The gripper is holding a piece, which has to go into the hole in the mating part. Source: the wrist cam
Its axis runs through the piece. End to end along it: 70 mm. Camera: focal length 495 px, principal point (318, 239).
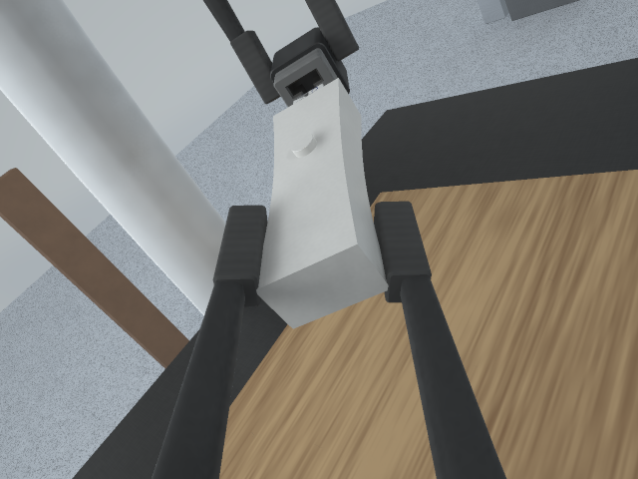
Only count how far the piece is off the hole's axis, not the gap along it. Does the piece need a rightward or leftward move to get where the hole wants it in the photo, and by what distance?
Leftward, 1.8 mm

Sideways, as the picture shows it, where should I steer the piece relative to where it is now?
Further left

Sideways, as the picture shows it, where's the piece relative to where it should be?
Too far right

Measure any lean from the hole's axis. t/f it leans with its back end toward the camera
false

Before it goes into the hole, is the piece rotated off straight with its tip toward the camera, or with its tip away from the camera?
It's rotated with its tip toward the camera.

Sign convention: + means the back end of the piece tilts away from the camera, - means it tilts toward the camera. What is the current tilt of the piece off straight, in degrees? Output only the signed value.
+3
